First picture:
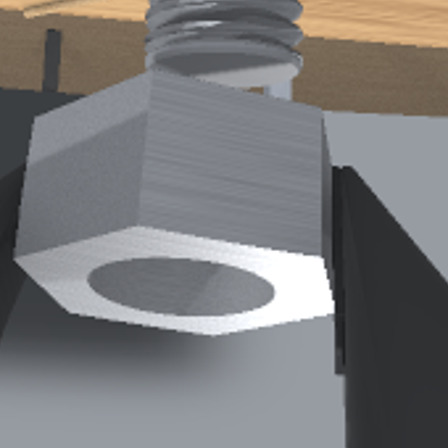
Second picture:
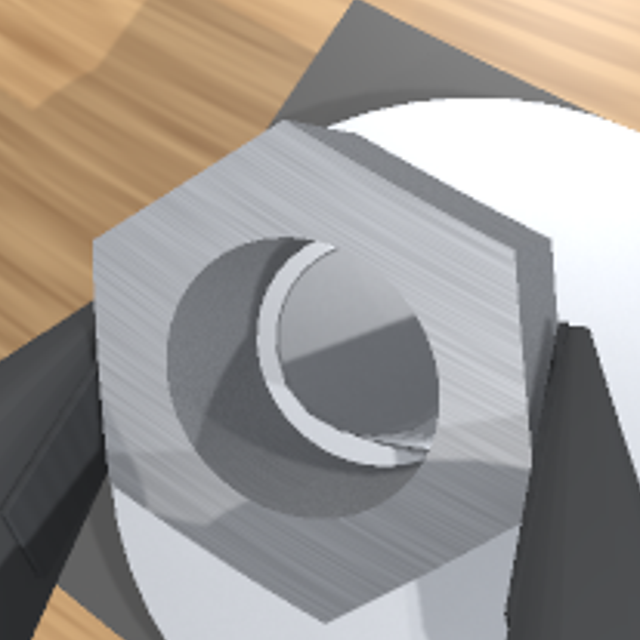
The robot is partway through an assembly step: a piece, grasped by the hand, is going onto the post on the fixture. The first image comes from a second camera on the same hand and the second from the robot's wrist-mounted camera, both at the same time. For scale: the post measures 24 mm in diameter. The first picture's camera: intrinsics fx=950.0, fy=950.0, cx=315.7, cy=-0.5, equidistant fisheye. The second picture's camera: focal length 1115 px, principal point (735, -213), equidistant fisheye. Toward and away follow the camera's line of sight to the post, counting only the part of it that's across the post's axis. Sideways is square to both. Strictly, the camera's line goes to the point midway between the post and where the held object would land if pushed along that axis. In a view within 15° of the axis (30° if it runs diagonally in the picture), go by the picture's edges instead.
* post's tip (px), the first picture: (223, 71)
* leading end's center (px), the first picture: (190, 150)
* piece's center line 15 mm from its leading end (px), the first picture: (183, 251)
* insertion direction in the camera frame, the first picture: [-0.01, -0.95, 0.31]
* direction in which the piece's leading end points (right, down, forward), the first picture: [0.00, -0.81, 0.58]
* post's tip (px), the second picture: (370, 335)
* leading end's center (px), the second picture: (370, 350)
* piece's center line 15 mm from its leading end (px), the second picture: (318, 371)
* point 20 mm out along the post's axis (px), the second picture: (309, 297)
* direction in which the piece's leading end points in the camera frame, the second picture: [-0.01, 0.35, 0.94]
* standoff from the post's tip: 12.2 mm
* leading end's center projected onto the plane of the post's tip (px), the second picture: (402, 368)
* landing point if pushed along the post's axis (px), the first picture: (192, 66)
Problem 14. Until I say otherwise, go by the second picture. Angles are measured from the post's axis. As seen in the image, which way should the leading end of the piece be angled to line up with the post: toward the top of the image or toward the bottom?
bottom
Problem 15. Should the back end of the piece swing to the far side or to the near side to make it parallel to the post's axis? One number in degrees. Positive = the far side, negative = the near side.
8
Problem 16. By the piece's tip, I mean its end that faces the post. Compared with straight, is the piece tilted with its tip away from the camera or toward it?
It's tilted with its tip away from the camera.
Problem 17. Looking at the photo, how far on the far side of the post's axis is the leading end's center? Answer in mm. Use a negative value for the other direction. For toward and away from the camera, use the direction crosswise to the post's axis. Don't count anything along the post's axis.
-5.1
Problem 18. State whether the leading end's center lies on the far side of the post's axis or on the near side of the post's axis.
near side
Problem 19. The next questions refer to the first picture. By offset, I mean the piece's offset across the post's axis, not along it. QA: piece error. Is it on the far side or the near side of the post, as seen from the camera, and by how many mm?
Near side, 2.9 mm
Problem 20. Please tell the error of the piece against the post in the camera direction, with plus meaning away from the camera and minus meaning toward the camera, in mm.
-2.9 mm
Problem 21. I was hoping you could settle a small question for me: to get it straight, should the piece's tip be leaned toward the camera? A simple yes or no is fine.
Yes
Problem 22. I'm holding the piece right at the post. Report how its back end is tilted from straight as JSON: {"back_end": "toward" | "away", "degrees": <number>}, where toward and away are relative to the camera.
{"back_end": "toward", "degrees": 17}
